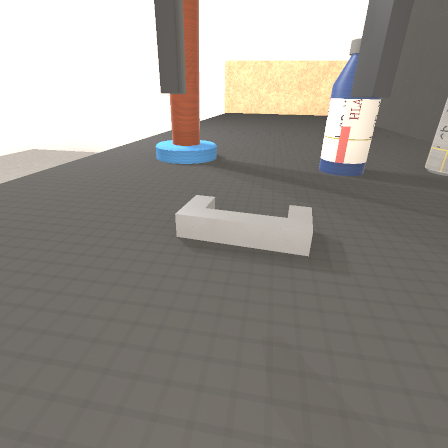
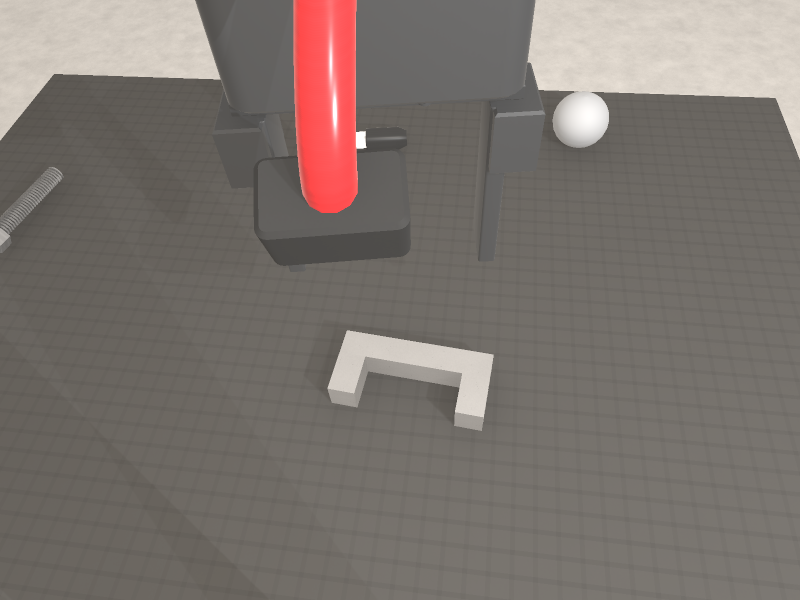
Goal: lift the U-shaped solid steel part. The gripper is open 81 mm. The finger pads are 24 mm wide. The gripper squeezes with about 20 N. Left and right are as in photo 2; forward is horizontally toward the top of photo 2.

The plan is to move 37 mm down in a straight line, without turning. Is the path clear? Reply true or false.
true
